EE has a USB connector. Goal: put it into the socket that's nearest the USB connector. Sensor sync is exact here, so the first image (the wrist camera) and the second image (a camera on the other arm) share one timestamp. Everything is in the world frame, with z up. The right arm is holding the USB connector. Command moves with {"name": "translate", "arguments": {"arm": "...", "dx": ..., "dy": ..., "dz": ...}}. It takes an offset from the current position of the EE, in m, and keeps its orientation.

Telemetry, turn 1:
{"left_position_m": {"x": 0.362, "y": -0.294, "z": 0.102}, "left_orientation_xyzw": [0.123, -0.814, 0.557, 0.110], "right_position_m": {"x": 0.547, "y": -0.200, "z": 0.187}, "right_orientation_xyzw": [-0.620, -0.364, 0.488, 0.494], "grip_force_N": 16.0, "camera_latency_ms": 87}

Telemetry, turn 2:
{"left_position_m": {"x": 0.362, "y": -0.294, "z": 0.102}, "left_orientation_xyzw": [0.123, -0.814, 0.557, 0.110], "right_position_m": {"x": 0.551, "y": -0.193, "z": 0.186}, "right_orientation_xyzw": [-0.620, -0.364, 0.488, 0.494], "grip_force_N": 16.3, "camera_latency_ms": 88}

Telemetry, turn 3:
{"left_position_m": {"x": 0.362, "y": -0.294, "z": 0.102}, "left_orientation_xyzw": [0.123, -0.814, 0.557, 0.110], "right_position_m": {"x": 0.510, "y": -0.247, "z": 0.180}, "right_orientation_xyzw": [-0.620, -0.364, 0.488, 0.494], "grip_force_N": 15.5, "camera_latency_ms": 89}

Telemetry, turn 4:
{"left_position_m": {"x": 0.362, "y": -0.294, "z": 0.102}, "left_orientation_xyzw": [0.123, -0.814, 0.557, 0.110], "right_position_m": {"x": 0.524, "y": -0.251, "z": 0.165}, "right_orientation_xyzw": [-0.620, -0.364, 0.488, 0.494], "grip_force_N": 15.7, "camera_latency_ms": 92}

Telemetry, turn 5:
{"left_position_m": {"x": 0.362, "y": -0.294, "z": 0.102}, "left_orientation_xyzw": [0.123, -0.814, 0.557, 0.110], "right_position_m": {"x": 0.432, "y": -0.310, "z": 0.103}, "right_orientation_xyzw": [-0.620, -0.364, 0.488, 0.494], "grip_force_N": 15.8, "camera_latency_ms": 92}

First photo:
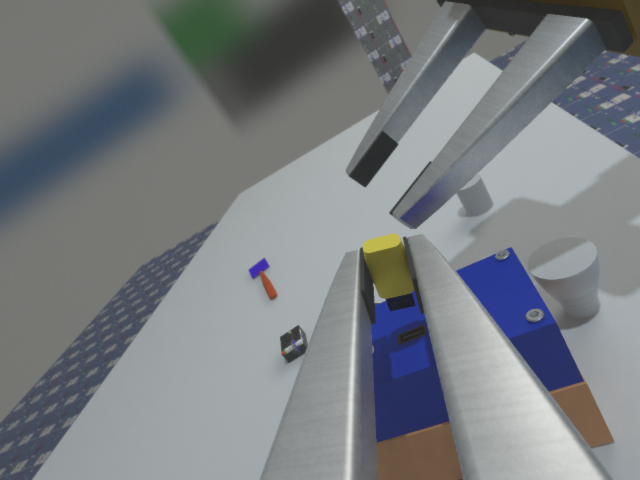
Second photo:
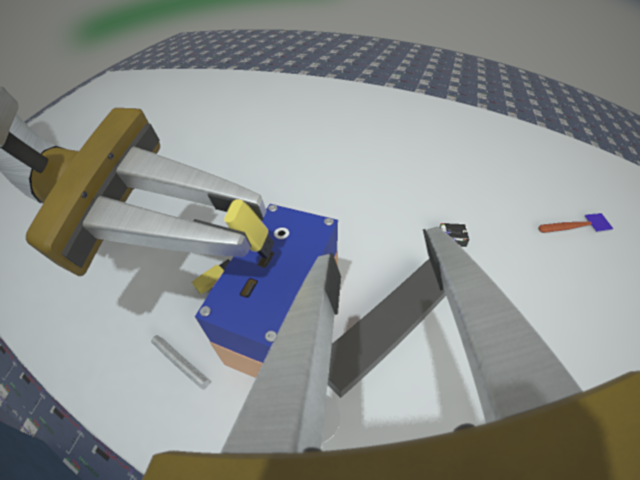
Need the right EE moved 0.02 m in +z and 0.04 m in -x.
{"name": "translate", "arguments": {"arm": "right", "dx": -0.040, "dy": 0.000, "dz": 0.020}}
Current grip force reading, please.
15.8 N
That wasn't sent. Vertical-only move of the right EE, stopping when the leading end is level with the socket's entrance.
{"name": "translate", "arguments": {"arm": "right", "dx": 0.000, "dy": 0.000, "dz": -0.014}}
